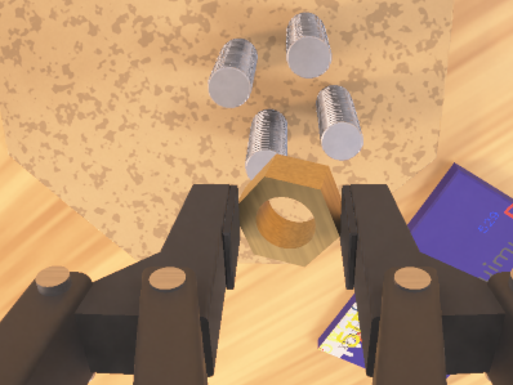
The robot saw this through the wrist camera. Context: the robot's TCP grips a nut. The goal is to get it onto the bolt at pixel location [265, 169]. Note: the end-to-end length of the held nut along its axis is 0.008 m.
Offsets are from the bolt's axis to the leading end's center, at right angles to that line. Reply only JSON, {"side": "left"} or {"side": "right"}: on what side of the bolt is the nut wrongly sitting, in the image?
{"side": "right"}

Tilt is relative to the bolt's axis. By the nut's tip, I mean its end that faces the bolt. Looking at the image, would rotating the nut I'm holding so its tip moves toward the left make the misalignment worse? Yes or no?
No

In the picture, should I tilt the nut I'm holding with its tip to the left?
Yes

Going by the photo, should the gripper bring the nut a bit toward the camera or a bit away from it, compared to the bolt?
A bit away from the camera, 10 mm.

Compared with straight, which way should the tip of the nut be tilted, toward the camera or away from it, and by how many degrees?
Away from the camera, 4°

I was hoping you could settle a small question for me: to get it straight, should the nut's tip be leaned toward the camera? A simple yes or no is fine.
No
